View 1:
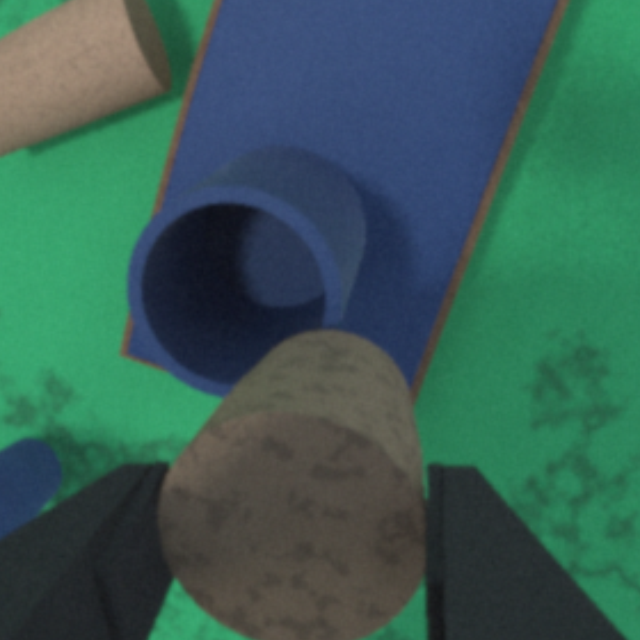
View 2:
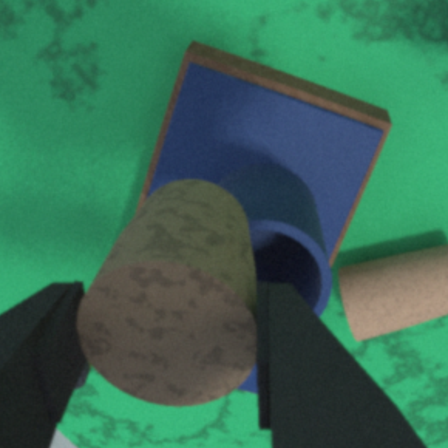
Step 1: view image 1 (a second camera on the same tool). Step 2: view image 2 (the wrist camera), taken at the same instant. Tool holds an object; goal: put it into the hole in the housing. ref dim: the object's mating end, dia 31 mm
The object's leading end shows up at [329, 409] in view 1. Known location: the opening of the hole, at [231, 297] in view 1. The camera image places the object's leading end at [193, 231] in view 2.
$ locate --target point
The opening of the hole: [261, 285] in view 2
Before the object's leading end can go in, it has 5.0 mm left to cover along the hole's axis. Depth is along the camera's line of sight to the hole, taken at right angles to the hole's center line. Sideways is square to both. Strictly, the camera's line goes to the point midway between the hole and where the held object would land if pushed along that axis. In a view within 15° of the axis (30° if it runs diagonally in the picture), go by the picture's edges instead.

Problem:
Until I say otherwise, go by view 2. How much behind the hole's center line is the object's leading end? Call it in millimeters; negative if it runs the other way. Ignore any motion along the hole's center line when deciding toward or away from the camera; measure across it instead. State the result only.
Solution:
-15.1
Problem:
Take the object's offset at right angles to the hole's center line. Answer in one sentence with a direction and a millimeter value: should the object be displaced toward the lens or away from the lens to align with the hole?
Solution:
It should be displaced 15.1 mm away from the lens.
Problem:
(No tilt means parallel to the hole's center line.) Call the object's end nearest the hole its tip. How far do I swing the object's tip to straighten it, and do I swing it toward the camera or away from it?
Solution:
3.6°, away from the camera
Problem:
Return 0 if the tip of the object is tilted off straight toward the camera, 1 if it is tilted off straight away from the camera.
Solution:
0
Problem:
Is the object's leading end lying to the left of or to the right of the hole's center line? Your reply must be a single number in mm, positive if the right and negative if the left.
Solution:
-18.5
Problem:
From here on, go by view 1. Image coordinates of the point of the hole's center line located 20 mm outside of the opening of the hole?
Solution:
[199, 340]
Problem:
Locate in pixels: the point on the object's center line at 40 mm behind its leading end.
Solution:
[293, 530]
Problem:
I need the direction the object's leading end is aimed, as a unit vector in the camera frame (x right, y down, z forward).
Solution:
[-0.05, -0.27, 0.96]
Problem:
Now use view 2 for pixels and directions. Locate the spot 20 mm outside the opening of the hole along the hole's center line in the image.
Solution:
[260, 328]
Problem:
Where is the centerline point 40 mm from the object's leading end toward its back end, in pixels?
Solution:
[167, 333]
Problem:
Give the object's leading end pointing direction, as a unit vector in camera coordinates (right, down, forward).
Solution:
[-0.04, -0.39, 0.92]
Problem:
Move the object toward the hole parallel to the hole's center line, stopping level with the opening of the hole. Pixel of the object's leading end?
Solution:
[195, 222]
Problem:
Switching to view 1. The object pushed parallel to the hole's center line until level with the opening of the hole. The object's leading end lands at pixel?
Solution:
[333, 396]
